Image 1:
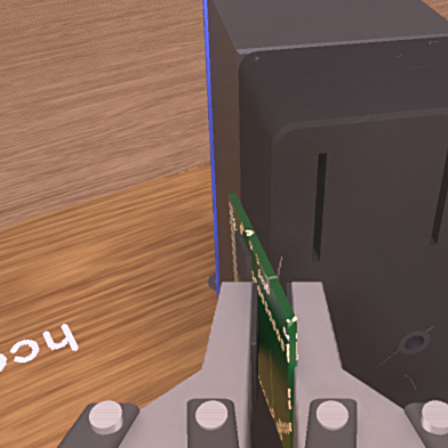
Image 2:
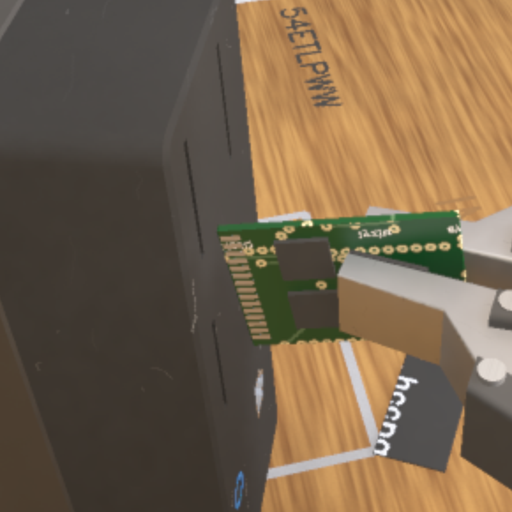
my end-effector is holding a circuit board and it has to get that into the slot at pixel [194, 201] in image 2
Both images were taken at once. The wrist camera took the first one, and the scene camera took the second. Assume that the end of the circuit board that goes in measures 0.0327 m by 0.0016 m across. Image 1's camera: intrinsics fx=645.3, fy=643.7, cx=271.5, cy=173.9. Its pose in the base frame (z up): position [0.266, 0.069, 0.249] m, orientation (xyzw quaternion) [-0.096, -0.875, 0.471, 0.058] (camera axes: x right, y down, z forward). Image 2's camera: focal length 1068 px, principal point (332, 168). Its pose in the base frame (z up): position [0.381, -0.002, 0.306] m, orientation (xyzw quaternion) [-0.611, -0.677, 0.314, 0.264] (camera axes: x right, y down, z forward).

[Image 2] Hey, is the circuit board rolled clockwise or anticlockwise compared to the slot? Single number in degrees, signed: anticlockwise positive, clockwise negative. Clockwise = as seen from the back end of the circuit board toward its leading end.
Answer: +1
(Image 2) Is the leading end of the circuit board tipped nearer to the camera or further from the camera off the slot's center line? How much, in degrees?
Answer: Further, 4°
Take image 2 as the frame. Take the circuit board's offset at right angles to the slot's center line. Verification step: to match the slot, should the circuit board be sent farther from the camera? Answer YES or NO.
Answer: YES
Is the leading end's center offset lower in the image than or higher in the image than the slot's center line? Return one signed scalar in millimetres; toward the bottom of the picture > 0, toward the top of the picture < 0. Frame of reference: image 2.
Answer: +17
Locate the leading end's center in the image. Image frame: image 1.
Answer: (236, 257)
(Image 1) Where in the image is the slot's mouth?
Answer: (319, 210)
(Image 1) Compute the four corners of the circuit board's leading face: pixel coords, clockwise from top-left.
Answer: (228, 193), (235, 192), (243, 315), (236, 317)
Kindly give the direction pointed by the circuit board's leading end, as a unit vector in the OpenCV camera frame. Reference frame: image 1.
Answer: [-0.26, -0.42, 0.87]
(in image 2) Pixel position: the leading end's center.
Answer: (236, 288)
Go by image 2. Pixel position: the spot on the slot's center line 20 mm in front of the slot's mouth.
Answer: (289, 207)
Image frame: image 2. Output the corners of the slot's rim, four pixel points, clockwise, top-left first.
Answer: (186, 137), (203, 253), (201, 260), (183, 144)
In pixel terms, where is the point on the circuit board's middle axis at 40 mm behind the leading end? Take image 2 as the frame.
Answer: (446, 277)
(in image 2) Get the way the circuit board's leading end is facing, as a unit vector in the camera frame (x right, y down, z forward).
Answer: [-0.99, 0.07, 0.16]
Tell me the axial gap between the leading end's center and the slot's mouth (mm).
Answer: 13 mm
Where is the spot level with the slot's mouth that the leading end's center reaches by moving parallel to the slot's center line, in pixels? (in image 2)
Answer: (169, 283)
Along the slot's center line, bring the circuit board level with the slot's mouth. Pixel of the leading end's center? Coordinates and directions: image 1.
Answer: (226, 222)
